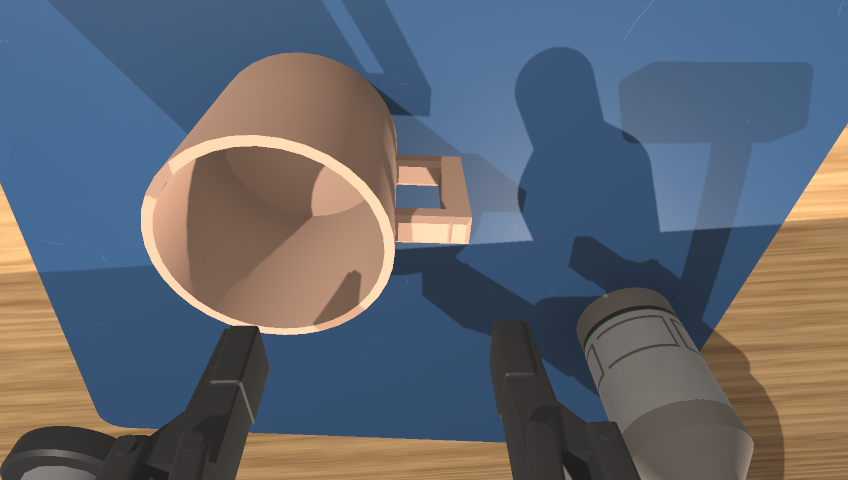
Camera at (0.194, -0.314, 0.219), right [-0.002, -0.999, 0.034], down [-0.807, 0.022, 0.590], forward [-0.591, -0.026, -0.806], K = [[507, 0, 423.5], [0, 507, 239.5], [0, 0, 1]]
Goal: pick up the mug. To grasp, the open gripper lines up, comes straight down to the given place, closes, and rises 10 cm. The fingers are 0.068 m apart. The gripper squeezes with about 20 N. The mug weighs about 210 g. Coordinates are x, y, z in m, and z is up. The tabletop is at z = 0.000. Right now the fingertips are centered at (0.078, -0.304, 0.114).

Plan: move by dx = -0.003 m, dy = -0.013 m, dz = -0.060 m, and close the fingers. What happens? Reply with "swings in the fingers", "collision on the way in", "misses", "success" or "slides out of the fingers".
success

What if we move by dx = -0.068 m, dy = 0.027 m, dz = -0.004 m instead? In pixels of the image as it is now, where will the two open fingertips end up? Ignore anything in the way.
(227, 462) and (405, 456)

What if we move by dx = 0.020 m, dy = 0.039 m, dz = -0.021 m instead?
(139, 253) and (361, 248)

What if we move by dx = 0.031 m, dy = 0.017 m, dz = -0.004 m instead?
(184, 257) and (436, 252)

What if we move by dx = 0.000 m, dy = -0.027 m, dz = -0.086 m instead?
(369, 195) and (523, 193)
